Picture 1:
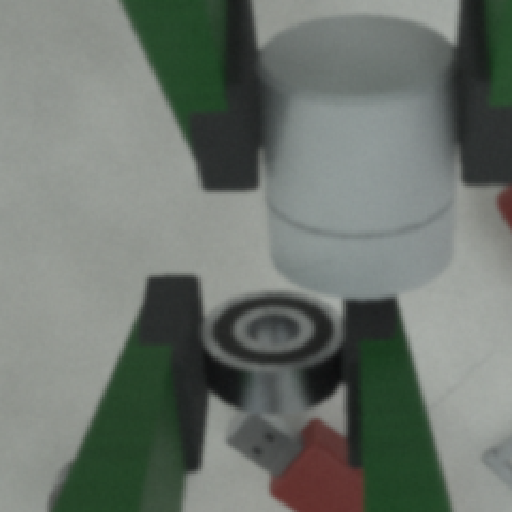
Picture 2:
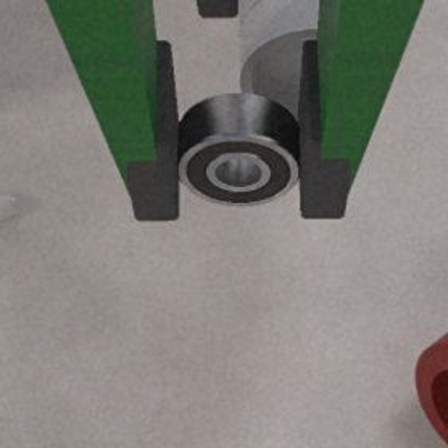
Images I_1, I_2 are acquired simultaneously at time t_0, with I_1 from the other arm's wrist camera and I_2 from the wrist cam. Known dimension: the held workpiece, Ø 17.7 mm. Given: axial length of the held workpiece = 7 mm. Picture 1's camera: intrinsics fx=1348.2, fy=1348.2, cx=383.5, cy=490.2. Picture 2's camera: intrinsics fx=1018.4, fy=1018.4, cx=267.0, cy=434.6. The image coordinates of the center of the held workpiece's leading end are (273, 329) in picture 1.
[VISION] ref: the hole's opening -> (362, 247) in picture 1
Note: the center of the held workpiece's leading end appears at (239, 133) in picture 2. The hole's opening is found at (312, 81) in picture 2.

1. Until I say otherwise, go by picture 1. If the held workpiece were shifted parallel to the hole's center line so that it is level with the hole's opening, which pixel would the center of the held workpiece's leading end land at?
(267, 256)
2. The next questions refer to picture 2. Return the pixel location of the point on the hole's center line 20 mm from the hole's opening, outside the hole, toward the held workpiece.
(318, 195)
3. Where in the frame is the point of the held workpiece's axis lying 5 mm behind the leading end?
(238, 162)
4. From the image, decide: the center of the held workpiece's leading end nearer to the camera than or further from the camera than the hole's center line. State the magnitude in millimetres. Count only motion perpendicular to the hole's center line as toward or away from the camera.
Nearer, 2.0 mm
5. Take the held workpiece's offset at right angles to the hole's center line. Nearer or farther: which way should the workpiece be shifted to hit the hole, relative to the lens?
Farther
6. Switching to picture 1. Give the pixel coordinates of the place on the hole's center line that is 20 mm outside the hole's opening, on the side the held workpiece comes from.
(365, 381)
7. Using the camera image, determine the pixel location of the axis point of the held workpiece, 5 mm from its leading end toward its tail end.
(274, 362)
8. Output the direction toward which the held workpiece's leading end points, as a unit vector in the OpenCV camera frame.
[0.02, -0.75, -0.66]
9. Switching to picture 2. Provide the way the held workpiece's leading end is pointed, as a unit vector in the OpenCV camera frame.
[0.01, -0.94, 0.35]
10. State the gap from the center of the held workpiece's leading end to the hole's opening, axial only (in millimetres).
10.4 mm
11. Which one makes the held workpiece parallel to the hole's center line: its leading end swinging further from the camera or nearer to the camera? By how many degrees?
Nearer, 1°
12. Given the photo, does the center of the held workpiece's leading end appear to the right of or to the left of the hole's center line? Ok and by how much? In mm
Left, 11.1 mm
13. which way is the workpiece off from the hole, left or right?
left
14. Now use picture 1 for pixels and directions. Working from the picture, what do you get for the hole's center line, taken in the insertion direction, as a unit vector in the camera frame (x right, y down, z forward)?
[-0.01, -0.74, -0.67]
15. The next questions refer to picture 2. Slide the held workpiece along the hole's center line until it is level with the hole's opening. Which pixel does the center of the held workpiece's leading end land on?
(238, 74)
